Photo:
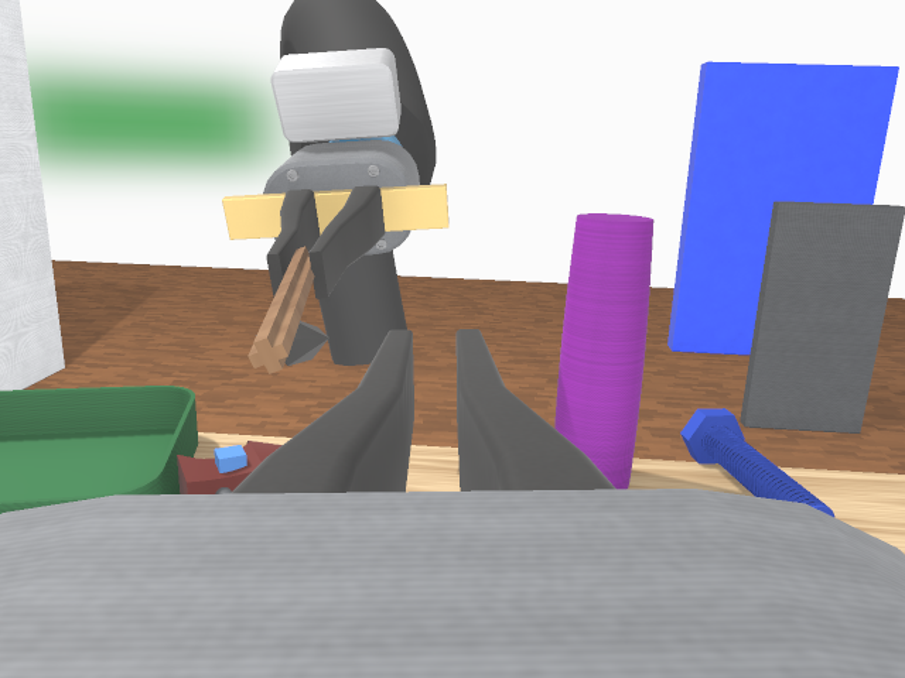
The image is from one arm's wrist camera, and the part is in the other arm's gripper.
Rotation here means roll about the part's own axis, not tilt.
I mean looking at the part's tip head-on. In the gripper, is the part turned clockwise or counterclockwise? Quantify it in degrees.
16° counterclockwise
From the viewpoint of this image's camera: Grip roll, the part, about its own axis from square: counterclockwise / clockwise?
counterclockwise
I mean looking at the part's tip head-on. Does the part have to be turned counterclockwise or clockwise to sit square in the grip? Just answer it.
clockwise
